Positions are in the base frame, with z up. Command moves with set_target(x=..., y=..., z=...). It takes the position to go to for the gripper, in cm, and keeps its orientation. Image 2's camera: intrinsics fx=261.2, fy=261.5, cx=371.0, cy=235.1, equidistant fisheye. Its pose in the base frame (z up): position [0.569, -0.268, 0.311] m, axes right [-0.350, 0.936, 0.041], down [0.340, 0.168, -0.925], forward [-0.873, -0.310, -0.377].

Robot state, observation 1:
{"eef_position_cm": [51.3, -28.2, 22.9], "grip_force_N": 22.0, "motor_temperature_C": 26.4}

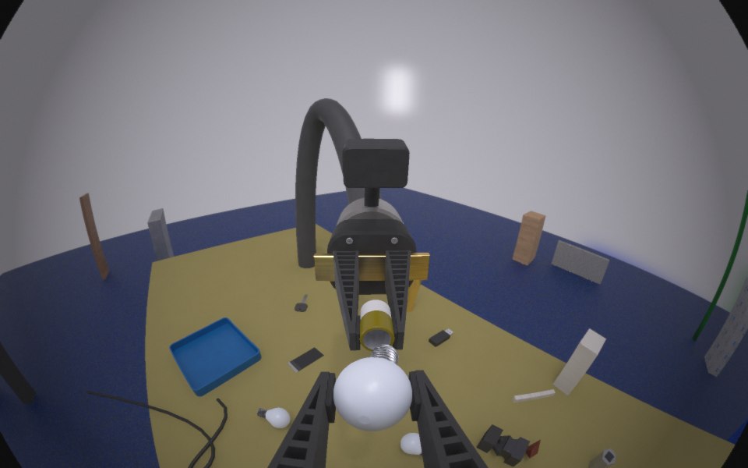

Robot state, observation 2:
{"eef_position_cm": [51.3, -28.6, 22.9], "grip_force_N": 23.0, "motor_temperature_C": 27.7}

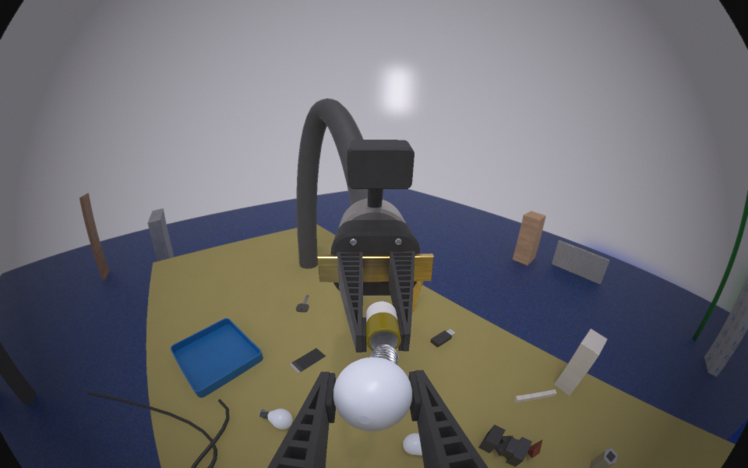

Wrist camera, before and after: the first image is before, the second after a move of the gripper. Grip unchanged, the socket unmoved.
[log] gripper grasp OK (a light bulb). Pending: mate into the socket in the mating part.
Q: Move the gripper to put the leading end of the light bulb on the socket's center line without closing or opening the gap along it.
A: set_target(x=51.3, y=-28.6, z=22.9)
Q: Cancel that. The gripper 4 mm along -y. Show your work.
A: Now at [51.3, -28.6, 22.9]
Move by [0.0, -0.4, 0.0]
x: 51.3 + 0.0 = 51.3
y: -28.6 - 0.4 = -29.0
z: 22.9 + 0.0 = 22.9
=> set_target(x=51.3, y=-29.0, z=22.9)
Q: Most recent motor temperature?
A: 27.7 C
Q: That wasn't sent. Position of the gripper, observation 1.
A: [51.3, -28.2, 22.9]
